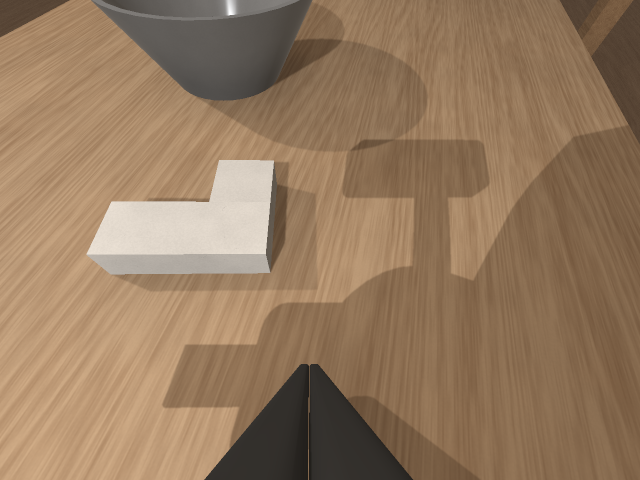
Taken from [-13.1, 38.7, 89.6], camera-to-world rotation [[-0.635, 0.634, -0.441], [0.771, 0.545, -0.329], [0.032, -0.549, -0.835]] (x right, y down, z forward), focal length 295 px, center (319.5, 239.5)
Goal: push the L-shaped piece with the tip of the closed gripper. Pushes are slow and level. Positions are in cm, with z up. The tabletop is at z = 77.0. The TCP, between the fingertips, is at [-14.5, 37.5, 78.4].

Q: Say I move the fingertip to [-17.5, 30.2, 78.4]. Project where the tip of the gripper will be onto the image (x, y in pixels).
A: [231, 214]

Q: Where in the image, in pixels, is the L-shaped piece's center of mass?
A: [208, 223]

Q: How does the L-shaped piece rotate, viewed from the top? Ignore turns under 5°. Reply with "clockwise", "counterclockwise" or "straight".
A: counterclockwise

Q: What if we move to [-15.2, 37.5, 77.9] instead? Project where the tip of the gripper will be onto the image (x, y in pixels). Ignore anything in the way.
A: [320, 360]

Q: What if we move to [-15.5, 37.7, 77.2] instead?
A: [329, 360]

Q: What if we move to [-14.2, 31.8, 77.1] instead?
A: [205, 294]

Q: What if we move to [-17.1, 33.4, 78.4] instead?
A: [276, 257]

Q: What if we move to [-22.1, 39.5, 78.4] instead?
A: [455, 260]

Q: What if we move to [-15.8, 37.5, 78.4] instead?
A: [331, 343]
